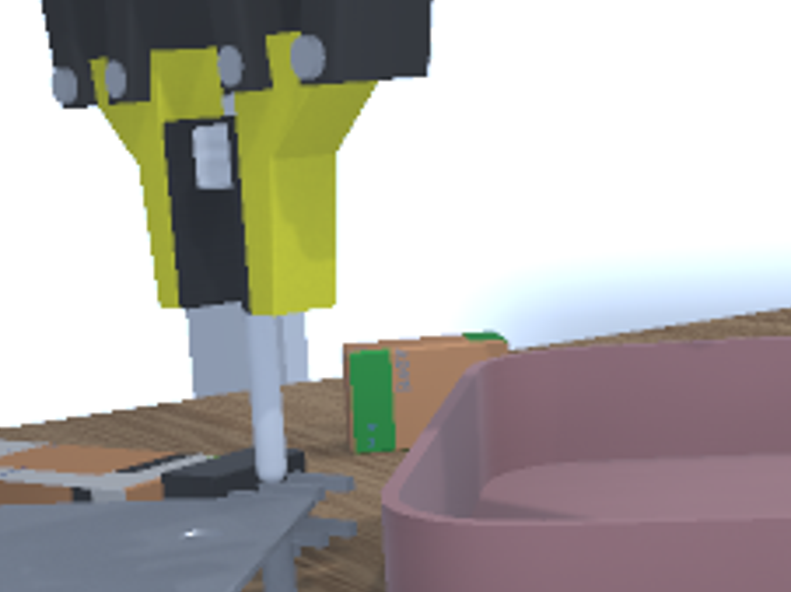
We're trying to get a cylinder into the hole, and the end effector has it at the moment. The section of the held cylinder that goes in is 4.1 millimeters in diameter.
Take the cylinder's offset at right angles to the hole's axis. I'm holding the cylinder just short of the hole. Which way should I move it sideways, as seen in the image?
Left.
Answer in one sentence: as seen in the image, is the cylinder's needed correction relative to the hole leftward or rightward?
Its needed correction is leftward.
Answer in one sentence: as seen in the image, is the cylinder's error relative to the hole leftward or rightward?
Its error is rightward.
